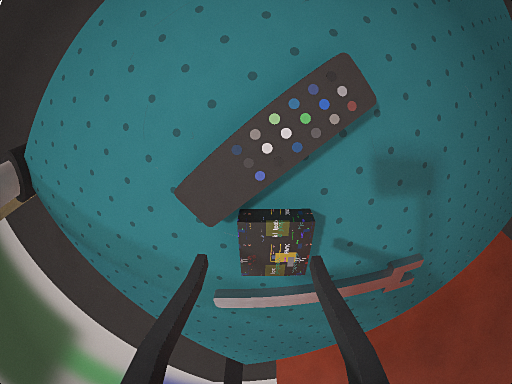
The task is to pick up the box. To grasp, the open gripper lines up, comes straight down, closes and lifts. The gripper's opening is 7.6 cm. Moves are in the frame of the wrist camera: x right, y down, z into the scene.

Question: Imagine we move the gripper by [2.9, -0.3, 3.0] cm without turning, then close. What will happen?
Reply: A finger hits the box on the way in.
